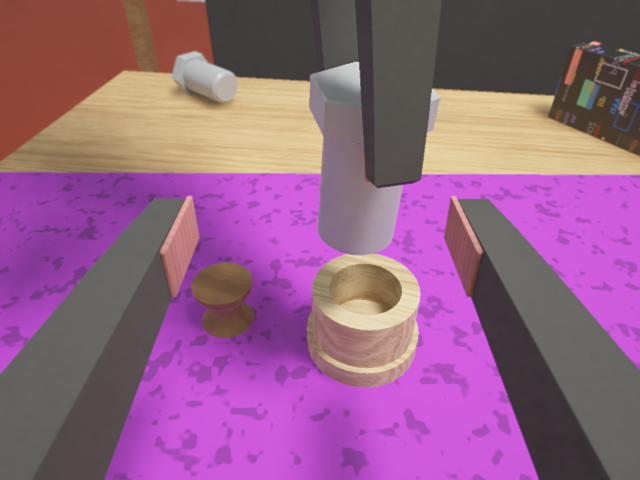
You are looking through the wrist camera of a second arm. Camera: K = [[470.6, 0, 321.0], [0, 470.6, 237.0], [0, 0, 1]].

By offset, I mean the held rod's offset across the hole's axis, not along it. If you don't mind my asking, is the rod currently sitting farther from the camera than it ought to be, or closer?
closer
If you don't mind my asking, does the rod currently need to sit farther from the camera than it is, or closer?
farther
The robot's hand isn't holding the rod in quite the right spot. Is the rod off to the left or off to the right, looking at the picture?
It's off to the left.
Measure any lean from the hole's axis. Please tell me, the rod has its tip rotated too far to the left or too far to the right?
Too far to the left.
